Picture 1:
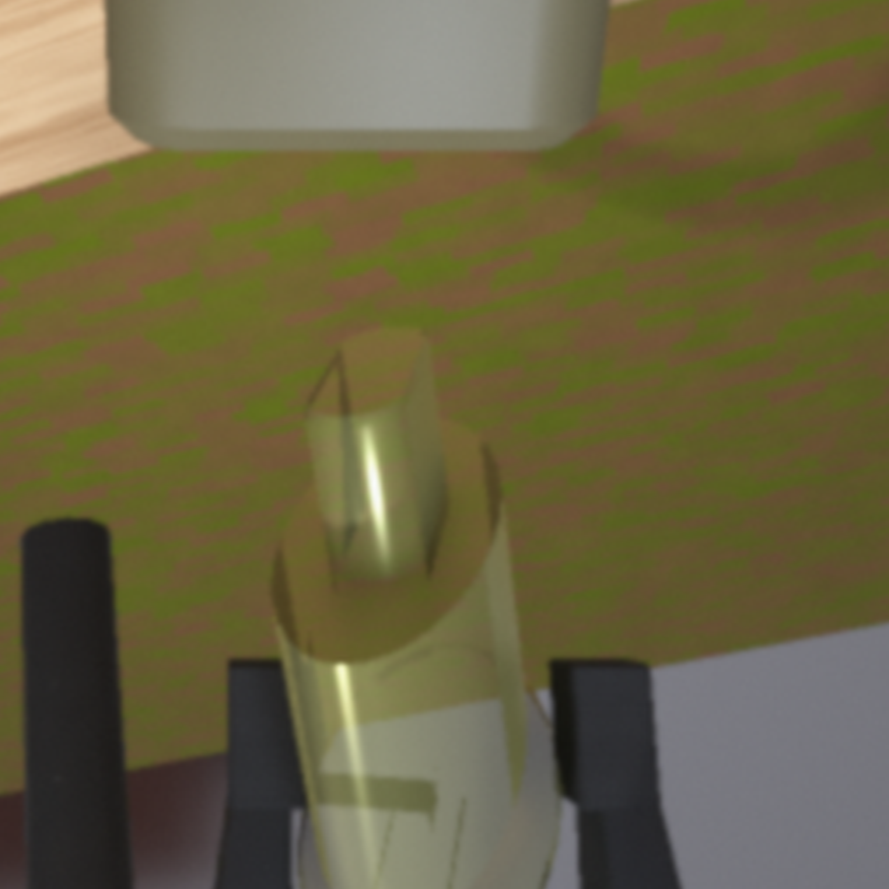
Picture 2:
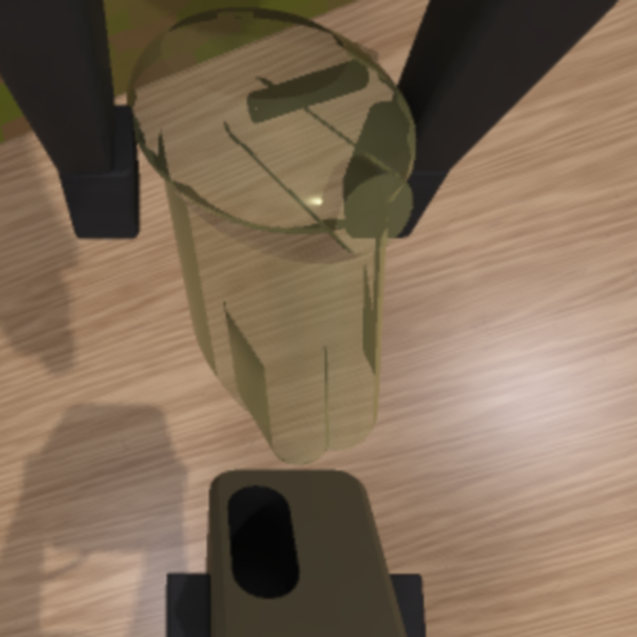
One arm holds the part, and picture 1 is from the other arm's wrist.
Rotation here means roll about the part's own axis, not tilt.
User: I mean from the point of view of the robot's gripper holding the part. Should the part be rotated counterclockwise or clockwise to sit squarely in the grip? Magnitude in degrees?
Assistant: Clockwise, 18°
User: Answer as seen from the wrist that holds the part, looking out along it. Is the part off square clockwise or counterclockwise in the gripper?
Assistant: Counterclockwise
